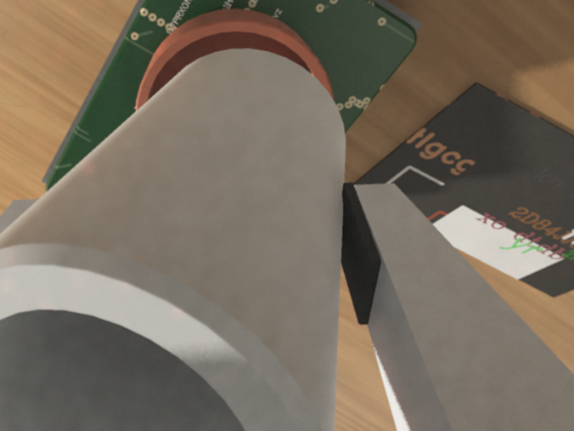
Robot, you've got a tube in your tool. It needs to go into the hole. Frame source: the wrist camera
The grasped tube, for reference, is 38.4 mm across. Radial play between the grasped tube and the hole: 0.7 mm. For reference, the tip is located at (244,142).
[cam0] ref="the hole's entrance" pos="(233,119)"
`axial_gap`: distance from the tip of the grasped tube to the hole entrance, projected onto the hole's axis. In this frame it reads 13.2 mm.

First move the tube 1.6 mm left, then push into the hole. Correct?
No. Tilt the tube's back end 14.4° right, pivoting on its tip. Then make that move, and slide it straight in.

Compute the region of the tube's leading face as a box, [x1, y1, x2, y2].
[155, 48, 345, 224]

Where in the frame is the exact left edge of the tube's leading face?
(156,145)

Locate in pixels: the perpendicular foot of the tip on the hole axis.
(235,143)

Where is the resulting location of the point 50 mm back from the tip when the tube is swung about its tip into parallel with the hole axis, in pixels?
(273,333)

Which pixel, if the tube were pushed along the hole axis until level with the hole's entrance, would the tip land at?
(240,118)
